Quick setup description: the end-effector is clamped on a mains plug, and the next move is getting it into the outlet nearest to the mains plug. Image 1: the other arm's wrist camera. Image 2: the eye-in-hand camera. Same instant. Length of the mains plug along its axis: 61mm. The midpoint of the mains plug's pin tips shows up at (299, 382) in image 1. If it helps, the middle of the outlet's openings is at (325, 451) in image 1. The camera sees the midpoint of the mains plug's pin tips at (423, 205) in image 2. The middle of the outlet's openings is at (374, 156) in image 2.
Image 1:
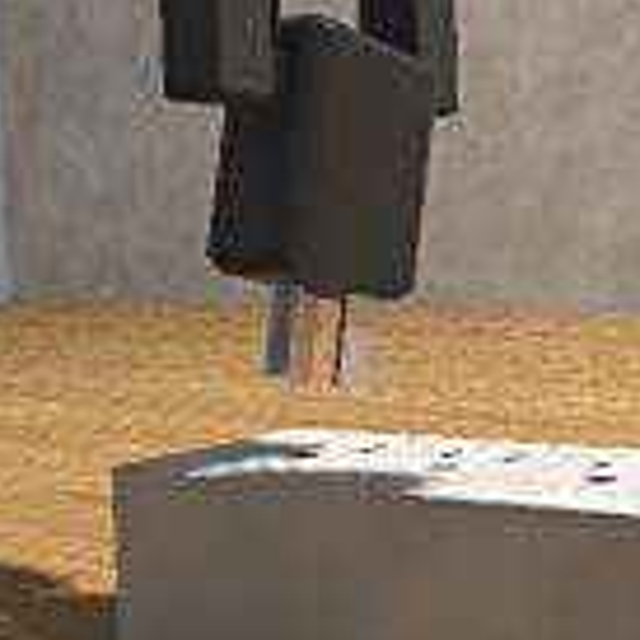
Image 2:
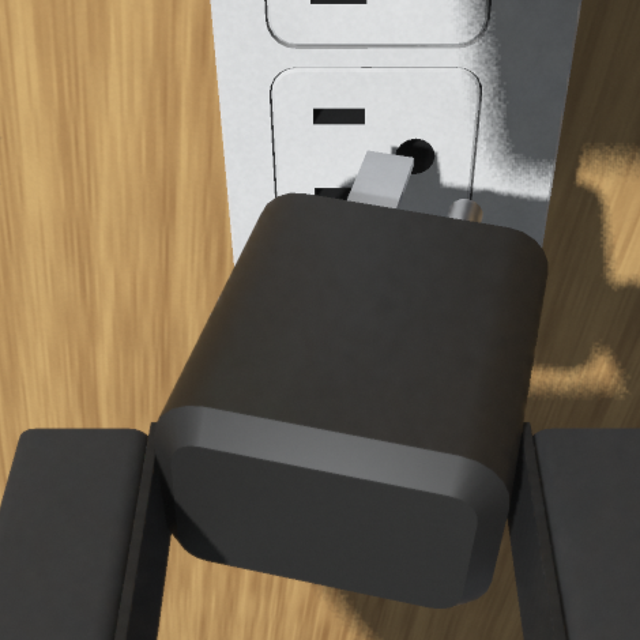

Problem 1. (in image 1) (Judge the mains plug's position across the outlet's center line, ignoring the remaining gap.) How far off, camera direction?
5.1 mm too close to the camera.
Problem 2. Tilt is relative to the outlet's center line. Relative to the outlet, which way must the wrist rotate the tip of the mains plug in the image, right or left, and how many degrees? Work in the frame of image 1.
Right, 9 degrees
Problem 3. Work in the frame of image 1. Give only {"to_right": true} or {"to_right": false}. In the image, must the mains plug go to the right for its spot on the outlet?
{"to_right": true}
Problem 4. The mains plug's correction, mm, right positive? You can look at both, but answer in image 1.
3.9 mm
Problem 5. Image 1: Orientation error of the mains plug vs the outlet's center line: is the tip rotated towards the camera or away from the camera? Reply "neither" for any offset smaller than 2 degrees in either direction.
Towards
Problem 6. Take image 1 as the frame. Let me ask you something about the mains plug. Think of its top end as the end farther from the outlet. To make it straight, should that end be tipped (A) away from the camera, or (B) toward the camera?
B
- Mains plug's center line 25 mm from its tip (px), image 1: (317, 241)
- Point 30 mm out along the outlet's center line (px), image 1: (318, 283)
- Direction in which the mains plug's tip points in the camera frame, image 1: [-0.10, 0.99, -0.11]
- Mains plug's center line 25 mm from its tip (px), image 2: (388, 315)
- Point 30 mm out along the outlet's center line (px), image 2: (379, 283)
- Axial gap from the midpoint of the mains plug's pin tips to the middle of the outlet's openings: 13.0 mm
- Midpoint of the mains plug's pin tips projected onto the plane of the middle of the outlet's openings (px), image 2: (419, 154)
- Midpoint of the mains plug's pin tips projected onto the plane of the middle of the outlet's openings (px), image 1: (302, 457)
